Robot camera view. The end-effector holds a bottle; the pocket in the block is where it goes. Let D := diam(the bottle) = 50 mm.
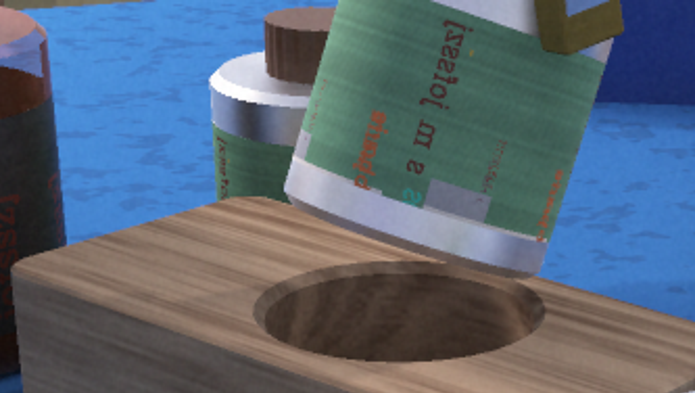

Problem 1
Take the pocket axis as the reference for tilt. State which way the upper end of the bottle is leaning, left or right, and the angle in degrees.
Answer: Right, 17.7 degrees
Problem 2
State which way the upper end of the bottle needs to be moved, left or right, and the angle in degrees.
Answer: Left, 17.7 degrees
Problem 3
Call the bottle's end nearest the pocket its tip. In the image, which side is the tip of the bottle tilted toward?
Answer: Left
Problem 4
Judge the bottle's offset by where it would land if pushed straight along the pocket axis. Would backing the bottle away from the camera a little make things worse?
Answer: Yes
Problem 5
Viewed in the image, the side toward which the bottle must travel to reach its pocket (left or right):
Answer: Left
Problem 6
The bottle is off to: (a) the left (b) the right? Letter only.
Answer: b
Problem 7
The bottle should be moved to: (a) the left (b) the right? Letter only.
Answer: a
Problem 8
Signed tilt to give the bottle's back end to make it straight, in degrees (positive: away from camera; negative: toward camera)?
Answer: -13.3°
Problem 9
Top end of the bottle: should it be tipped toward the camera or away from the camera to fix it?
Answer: toward
